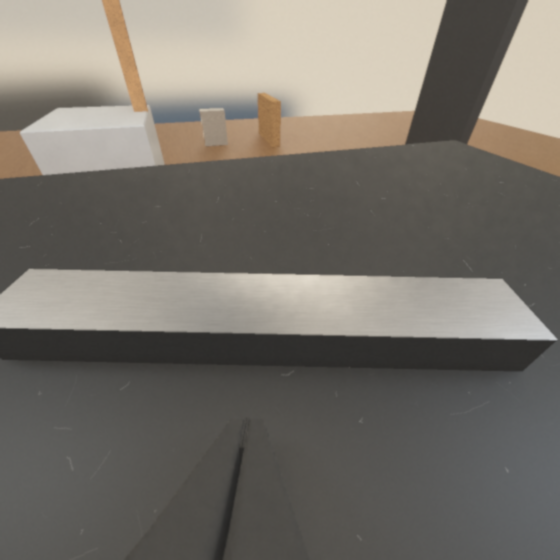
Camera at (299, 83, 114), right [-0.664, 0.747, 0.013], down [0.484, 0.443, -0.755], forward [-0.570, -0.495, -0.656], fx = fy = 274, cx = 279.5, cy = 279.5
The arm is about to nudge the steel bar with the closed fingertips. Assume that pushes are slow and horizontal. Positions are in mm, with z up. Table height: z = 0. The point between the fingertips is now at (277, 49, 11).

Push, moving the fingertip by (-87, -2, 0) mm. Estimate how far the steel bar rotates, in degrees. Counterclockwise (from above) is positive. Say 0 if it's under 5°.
16

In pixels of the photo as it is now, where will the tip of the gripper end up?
(363, 297)
